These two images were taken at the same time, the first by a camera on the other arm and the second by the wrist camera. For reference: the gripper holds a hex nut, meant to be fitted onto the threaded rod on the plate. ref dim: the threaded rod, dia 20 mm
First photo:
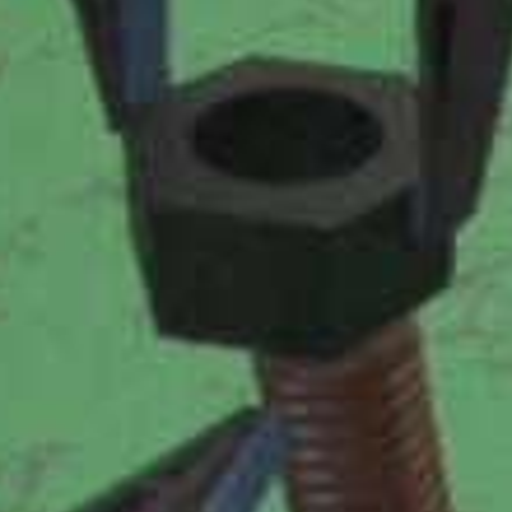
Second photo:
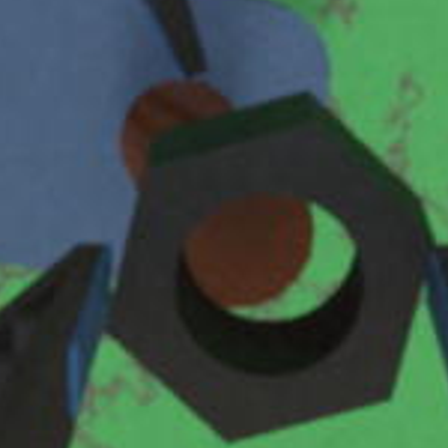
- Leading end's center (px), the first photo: (290, 264)
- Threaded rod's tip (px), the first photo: (331, 325)
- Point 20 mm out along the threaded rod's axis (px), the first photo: (298, 172)
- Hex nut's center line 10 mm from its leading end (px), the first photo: (289, 189)
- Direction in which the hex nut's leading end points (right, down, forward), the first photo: [-0.08, 0.85, 0.51]
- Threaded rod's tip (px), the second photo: (240, 236)
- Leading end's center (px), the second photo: (269, 237)
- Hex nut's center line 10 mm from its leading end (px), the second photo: (269, 265)
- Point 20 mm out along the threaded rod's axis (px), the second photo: (271, 287)
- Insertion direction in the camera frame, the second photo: [-0.19, -0.13, 0.97]
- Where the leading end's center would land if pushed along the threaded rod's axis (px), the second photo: (254, 216)
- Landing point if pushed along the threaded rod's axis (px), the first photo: (306, 335)
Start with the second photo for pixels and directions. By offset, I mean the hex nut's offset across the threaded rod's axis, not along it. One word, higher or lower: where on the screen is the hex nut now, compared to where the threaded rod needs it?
higher
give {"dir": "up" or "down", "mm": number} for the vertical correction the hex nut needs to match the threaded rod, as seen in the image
{"dir": "down", "mm": 2.5}
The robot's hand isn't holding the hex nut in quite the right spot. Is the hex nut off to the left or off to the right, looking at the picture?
It's off to the right.
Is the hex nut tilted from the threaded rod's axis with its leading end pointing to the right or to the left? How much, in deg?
11° right
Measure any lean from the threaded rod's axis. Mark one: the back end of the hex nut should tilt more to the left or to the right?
right
